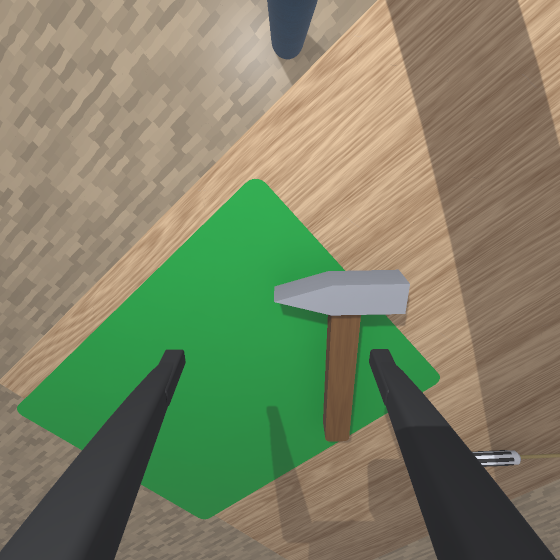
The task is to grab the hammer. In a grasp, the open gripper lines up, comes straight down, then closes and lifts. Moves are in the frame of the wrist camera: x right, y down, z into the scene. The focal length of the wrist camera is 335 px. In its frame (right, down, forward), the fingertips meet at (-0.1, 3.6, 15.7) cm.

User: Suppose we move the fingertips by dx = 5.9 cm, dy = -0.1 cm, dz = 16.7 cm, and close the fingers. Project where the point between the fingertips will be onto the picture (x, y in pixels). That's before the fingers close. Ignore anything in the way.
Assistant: (340, 316)

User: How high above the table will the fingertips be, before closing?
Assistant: 0.2 cm

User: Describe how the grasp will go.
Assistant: It's held firmly, and lifts cleanly.
